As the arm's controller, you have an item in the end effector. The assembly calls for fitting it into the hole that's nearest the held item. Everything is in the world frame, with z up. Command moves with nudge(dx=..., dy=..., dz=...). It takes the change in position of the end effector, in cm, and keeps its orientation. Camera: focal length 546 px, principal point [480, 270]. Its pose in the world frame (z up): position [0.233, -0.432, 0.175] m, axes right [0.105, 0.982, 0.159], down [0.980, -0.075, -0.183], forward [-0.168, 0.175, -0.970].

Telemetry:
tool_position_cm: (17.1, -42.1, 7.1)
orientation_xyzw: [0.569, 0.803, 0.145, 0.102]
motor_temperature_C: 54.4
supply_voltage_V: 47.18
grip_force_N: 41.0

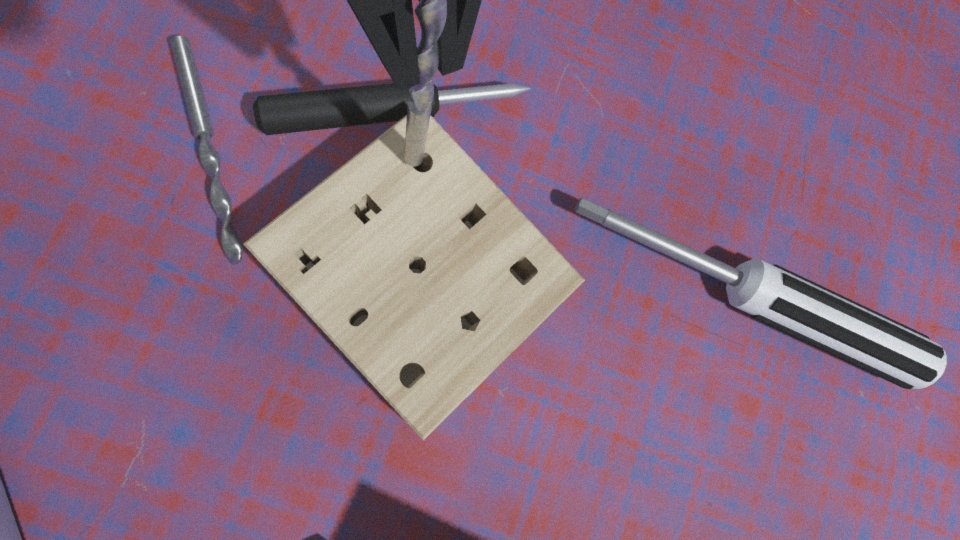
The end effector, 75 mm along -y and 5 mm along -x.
nudge(dx=-0.5, dy=-7.5, dz=0.0)
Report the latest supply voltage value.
47.18 V
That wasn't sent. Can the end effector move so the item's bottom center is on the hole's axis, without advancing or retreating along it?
nudge(dx=0.1, dy=0.3, dz=0.0)
